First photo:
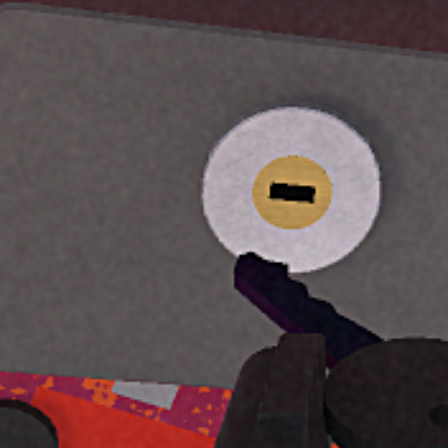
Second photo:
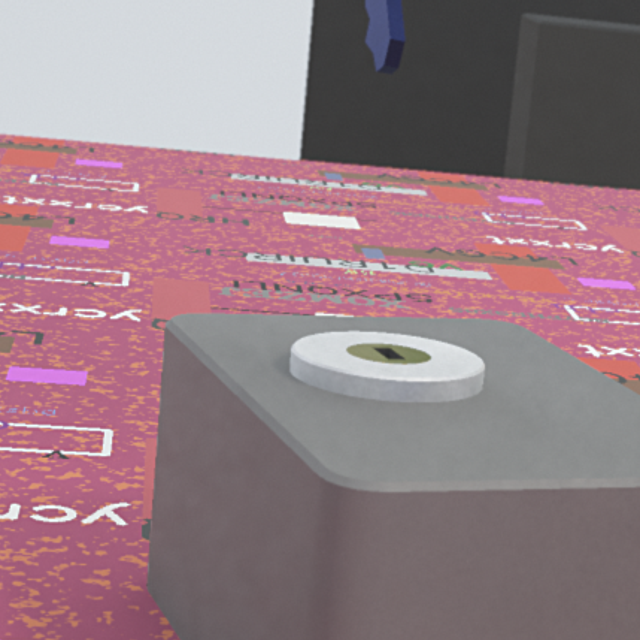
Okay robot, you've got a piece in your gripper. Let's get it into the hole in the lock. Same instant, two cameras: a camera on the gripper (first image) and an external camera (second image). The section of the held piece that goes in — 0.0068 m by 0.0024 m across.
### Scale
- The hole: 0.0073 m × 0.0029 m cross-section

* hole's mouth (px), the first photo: x=292, y=192
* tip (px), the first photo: x=245, y=261
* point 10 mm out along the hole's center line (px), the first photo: x=291, y=217
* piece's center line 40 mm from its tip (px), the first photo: x=429, y=414
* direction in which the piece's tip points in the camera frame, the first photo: [-0.64, -0.30, 0.71]
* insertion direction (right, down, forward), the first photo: [-0.14, -0.26, 0.96]
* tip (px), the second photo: x=387, y=69
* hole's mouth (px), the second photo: x=388, y=353
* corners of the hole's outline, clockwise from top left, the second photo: x=371, y=347, x=389, y=347, x=406, y=359, x=388, y=359
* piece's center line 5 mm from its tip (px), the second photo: x=384, y=37
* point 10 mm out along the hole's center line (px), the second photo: x=395, y=287
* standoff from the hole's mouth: 42.3 mm
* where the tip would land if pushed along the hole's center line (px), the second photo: x=359, y=364
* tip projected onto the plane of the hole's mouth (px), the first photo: x=256, y=148
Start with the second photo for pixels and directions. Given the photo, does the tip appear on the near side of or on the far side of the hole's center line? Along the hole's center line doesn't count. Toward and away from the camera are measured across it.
near side
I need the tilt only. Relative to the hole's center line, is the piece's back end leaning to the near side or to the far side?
far side
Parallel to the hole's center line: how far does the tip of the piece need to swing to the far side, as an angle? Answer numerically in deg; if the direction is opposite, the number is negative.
31
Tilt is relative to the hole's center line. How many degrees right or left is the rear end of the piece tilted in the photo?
10° left.
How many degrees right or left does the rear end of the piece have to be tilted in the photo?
10° right.
